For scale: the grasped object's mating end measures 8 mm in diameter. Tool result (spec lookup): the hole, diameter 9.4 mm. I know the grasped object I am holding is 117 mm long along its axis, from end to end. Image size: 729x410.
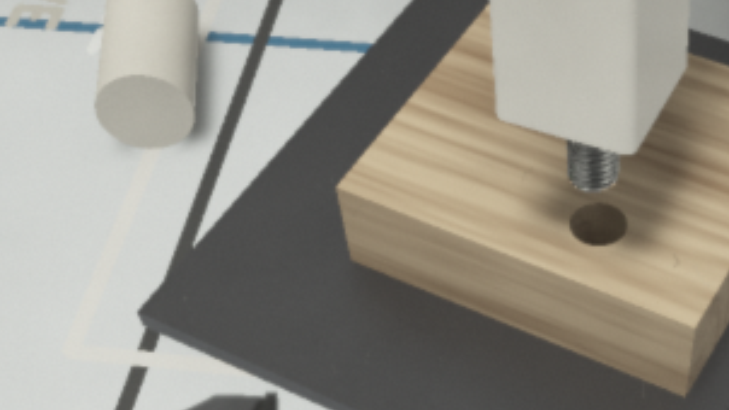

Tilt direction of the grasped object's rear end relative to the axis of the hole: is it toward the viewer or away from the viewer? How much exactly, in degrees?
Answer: 1.3° away
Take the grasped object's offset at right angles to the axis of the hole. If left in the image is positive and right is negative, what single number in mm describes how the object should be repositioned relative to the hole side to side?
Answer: -1.0 mm
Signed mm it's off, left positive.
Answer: 1.0 mm
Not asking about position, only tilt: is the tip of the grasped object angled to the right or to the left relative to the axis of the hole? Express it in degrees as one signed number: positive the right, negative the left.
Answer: 1.5
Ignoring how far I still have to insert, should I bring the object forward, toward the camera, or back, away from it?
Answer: I should bring it back.
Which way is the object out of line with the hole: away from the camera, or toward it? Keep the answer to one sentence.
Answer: It is out of line toward the camera.
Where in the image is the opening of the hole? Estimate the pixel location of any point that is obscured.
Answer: (598, 224)
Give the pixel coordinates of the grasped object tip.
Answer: (593, 175)
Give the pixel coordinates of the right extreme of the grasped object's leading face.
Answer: (618, 175)
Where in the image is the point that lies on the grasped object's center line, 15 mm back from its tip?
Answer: (592, 98)
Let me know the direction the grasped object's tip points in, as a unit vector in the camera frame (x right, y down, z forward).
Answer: [0.06, 0.56, 0.83]
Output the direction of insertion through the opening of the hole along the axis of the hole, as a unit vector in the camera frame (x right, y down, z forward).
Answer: [0.03, 0.54, 0.84]
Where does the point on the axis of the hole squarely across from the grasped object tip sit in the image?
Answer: (600, 171)
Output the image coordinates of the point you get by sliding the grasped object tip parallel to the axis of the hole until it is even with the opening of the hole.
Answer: (591, 228)
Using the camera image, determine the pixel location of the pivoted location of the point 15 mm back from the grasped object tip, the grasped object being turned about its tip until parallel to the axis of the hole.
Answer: (595, 99)
